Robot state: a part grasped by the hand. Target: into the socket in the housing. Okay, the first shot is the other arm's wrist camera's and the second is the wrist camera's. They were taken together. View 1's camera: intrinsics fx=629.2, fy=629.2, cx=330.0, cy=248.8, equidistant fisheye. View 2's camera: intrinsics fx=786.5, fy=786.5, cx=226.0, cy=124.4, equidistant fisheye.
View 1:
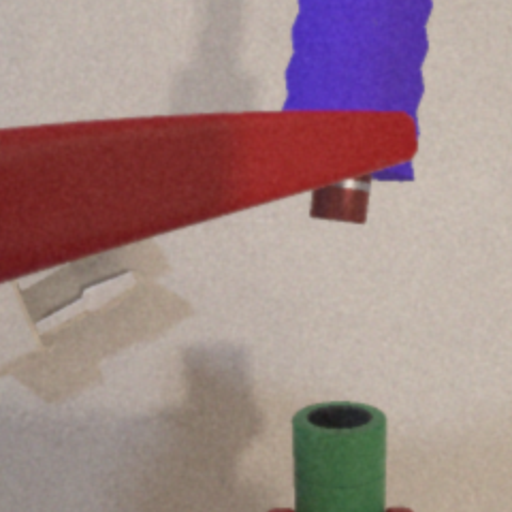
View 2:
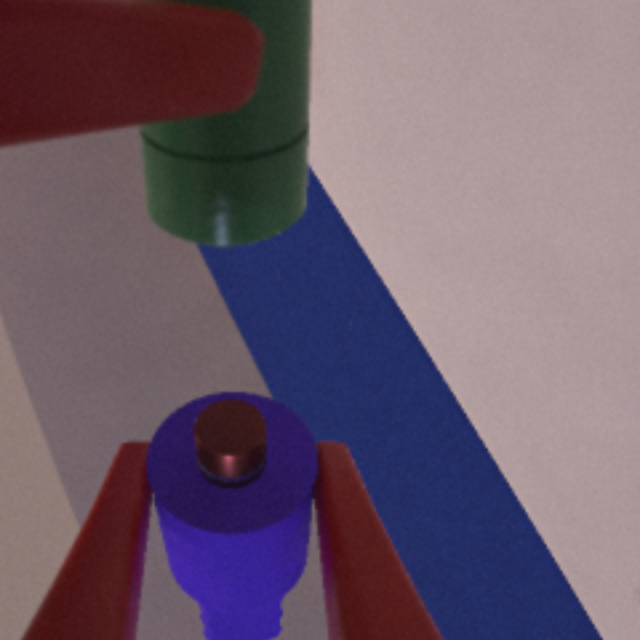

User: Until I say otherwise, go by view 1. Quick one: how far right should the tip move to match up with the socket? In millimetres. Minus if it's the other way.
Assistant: 0.1

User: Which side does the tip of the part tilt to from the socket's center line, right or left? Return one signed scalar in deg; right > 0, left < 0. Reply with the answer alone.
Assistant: -7.6

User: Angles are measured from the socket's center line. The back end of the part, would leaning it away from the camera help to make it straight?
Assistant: No
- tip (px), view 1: (337, 221)
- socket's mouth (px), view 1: (339, 416)
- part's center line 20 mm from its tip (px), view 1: (353, 88)
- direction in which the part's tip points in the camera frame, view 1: [-0.12, 0.99, 0.03]
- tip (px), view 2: (230, 426)
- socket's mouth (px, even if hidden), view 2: (226, 203)
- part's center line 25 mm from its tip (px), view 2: (235, 521)
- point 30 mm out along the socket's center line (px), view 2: (230, 423)
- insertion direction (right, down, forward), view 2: [-0.02, -0.90, -0.43]
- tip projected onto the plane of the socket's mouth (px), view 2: (224, 203)
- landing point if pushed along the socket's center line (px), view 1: (339, 416)

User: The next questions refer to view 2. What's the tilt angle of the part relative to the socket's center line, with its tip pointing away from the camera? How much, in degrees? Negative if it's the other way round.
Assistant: -8.7

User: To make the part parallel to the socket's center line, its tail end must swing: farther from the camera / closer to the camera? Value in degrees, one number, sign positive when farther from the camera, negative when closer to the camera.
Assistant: -8.7
